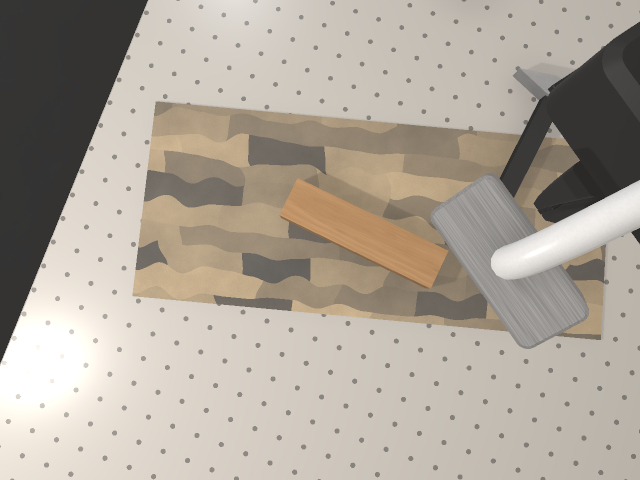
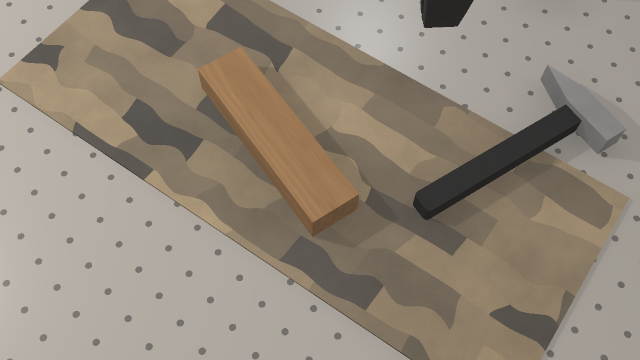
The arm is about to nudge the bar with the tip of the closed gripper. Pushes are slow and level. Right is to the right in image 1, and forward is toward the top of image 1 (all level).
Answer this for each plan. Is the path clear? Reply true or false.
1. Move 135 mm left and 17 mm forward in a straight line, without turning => true
